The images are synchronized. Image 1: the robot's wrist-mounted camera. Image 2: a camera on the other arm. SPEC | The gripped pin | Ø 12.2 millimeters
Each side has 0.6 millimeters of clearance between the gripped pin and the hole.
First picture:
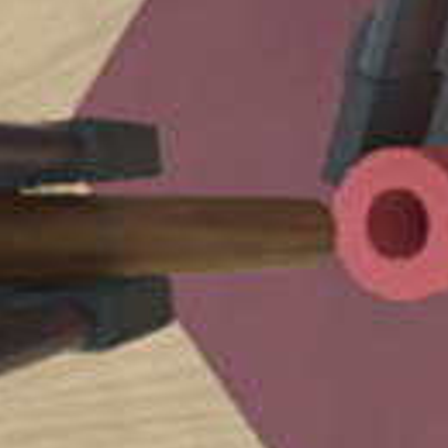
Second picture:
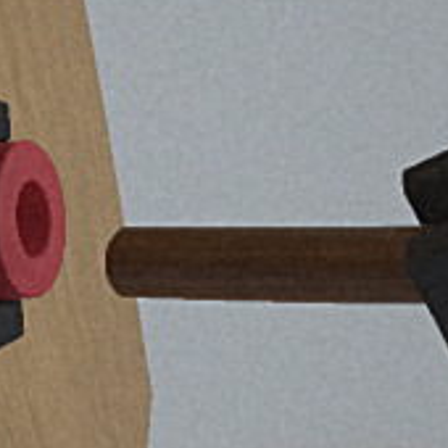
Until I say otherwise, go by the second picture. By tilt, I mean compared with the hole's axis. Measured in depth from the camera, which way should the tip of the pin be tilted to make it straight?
Toward the camera
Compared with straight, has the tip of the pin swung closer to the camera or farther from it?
farther
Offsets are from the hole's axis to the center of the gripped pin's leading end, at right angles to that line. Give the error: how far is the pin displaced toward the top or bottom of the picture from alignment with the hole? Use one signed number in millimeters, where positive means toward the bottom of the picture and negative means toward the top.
+8.1 mm
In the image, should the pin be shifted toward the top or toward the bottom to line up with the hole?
Toward the top
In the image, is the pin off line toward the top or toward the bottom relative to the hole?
Toward the bottom
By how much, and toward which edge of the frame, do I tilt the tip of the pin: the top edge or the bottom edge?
3.0° toward the bottom edge
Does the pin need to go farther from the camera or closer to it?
Closer to the camera, by 5.0 mm.
